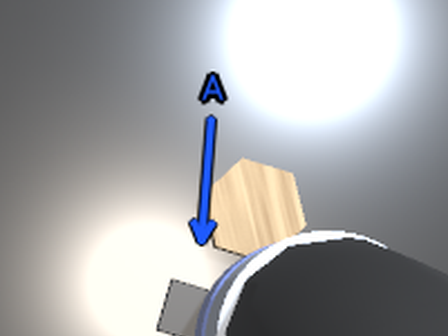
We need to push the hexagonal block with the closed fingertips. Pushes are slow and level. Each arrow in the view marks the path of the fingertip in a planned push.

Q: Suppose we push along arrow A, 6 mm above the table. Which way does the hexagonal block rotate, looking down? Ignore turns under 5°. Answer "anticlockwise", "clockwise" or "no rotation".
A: anticlockwise
